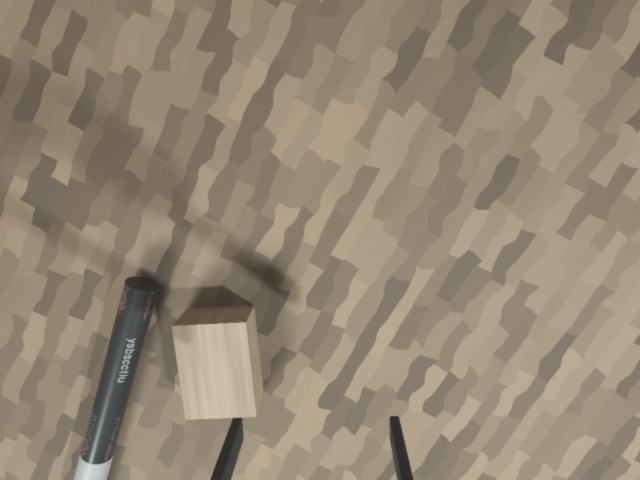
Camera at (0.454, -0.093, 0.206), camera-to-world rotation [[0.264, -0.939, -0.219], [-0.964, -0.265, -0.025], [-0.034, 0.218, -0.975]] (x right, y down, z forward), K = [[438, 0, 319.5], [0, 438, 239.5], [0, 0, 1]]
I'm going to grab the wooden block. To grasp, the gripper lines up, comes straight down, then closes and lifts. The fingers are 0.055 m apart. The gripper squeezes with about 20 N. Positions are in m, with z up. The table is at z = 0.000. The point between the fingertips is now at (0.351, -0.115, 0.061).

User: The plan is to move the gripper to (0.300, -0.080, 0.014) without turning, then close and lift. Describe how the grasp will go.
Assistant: The fingers miss it, and close on air.
